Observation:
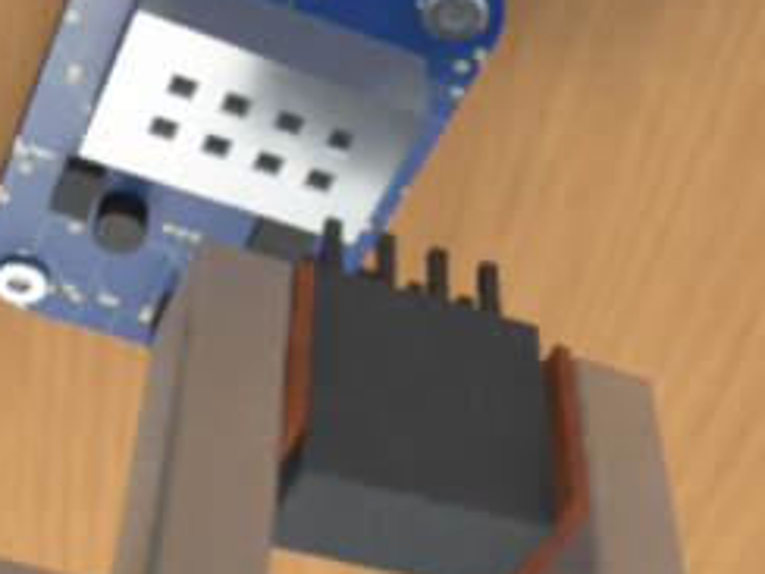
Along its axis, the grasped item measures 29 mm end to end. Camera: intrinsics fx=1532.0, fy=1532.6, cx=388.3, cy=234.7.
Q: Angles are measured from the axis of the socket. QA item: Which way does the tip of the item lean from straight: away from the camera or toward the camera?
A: The tip leans 4° toward the camera.
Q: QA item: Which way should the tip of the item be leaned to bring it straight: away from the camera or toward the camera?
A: The tip should be leaned 4° away from the camera.
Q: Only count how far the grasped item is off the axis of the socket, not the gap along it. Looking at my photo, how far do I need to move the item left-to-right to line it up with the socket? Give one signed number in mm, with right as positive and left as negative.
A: -14 mm
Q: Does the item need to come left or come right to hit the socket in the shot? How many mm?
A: Left, 14 mm
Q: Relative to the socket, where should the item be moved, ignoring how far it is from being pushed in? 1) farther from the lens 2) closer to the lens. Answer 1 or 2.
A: 2
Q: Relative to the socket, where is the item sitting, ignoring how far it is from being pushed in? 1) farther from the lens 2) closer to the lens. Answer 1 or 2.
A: 1
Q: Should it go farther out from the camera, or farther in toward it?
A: Farther in toward the camera, 8 mm.
